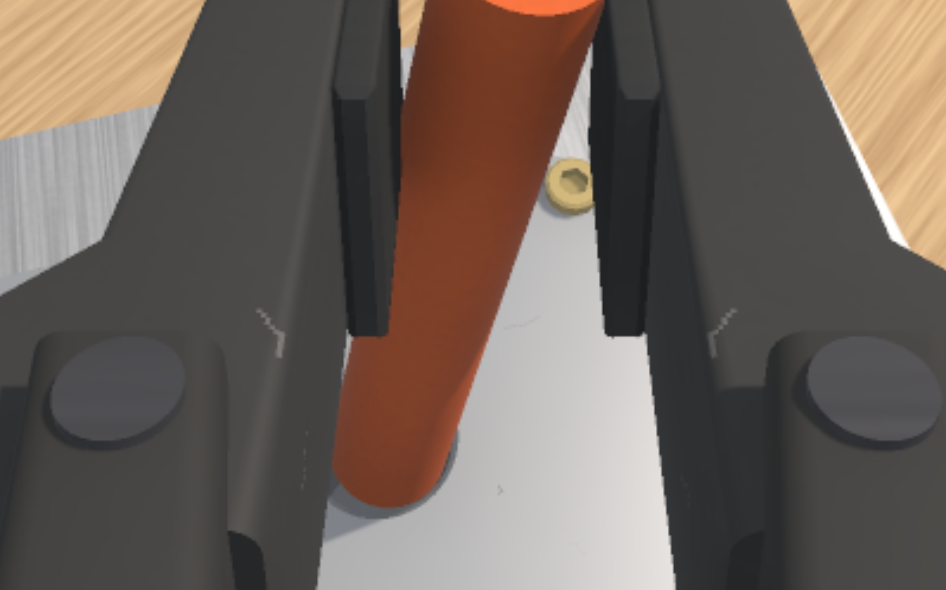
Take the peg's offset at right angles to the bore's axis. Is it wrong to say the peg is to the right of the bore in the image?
No
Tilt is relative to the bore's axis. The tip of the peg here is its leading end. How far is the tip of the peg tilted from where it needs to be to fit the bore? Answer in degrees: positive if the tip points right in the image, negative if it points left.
-8°
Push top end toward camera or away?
toward
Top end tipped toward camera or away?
away
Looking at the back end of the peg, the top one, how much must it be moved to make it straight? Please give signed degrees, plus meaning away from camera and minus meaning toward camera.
-5°
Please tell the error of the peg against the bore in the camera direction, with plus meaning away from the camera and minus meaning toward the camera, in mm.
-1.4 mm
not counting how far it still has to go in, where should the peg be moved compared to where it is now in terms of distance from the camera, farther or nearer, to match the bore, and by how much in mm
farther, 1.4 mm
